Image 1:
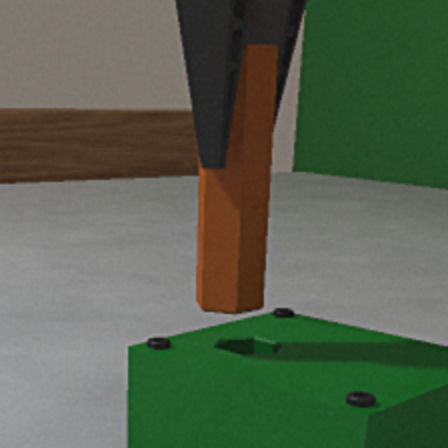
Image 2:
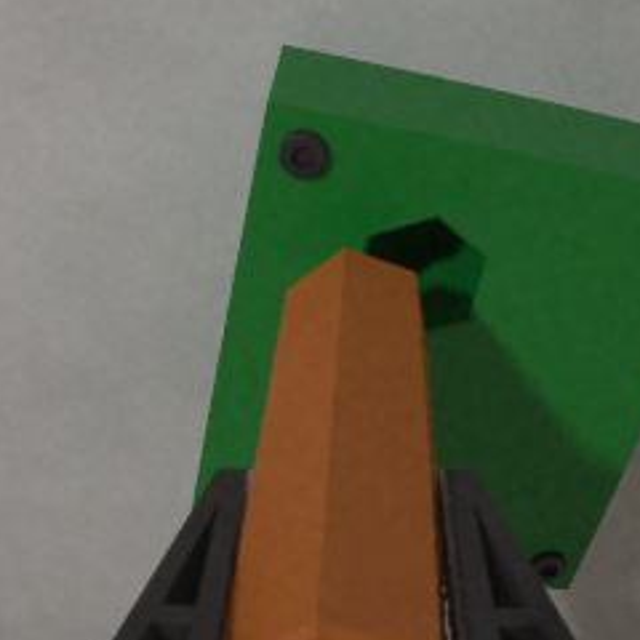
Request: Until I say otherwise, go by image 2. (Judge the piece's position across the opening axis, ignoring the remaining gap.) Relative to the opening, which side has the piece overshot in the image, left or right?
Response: Left
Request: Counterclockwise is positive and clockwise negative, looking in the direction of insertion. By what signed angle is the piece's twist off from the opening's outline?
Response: +22°
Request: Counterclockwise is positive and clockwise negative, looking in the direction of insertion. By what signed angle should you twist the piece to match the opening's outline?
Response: -22°
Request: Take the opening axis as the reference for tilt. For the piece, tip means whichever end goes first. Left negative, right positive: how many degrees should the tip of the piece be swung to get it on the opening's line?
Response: -2°
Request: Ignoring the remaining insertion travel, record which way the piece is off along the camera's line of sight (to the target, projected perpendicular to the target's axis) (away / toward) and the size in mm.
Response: Toward, 3 mm
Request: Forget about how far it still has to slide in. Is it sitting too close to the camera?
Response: Yes
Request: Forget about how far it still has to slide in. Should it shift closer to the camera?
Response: No
